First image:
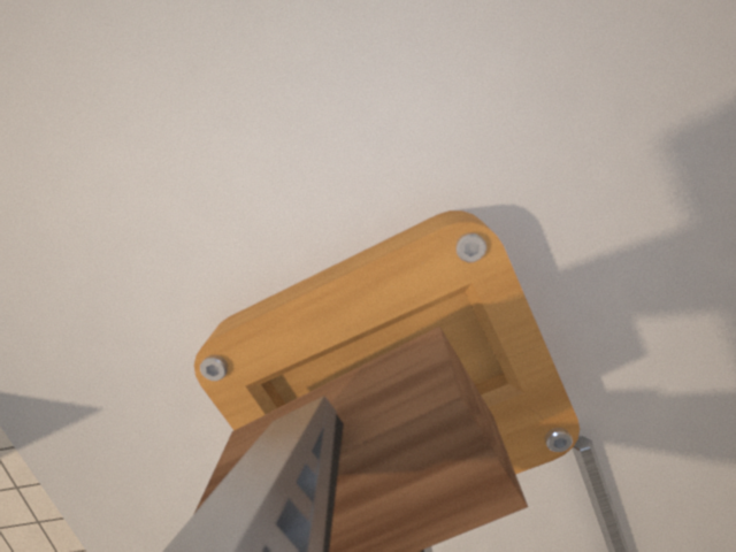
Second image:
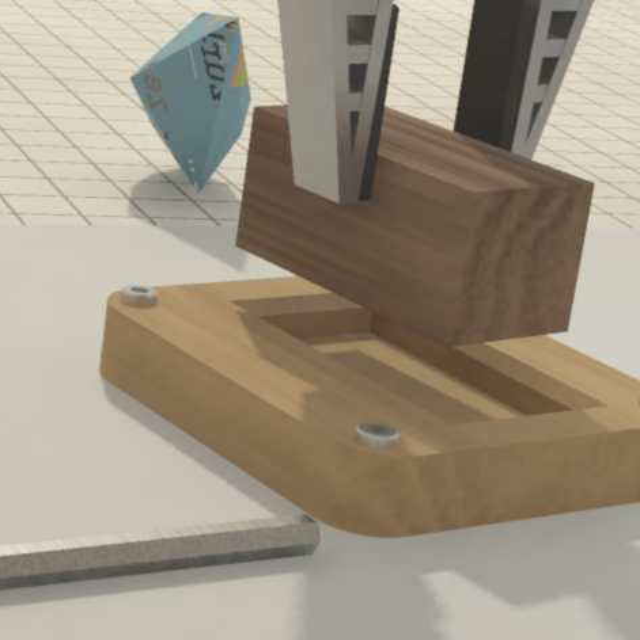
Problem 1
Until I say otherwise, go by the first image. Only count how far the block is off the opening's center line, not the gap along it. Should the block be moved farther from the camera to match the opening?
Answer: No
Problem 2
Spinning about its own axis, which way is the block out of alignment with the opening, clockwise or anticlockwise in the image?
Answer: It's out anticlockwise.
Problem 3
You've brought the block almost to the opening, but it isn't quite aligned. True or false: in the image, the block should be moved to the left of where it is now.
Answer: False
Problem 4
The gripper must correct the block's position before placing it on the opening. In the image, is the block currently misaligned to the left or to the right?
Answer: To the left
